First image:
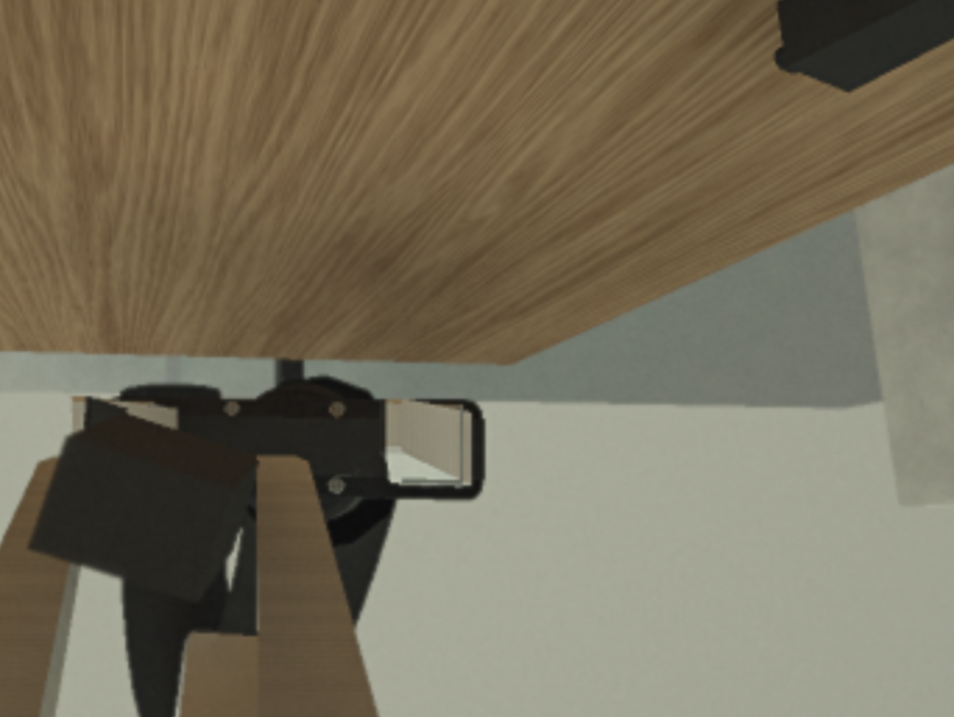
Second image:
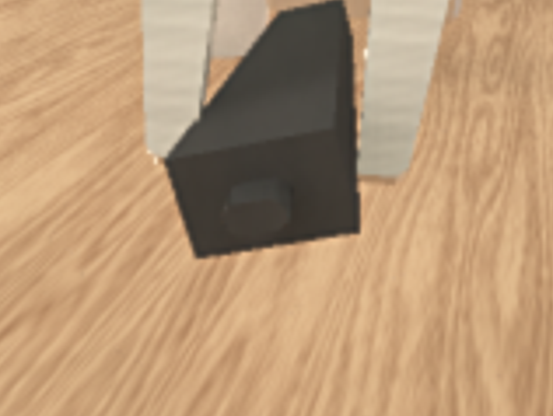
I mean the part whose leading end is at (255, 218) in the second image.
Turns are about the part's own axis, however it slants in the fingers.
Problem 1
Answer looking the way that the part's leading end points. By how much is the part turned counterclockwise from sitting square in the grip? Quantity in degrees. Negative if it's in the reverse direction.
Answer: -18
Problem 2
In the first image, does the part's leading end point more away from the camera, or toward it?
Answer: Away
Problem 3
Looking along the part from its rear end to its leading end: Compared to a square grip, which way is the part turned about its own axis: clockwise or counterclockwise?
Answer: Clockwise
